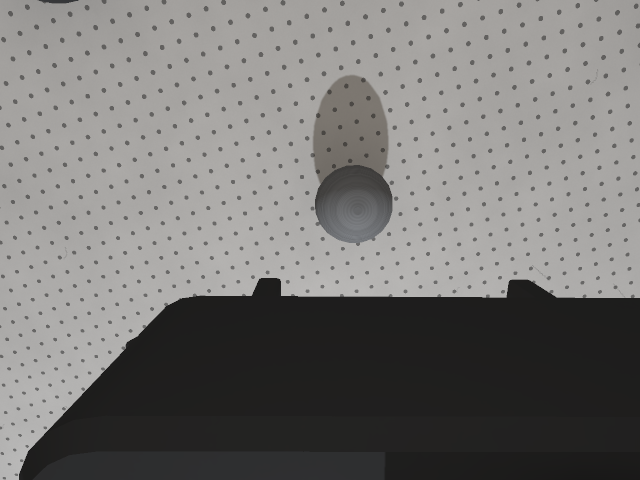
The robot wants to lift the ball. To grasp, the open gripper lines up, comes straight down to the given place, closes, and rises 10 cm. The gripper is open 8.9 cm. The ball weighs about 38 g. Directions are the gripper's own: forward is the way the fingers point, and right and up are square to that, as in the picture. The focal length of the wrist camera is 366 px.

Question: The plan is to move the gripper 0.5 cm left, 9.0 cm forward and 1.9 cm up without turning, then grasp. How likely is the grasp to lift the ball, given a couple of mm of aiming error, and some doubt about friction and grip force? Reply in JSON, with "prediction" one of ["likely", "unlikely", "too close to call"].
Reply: {"prediction": "too close to call"}
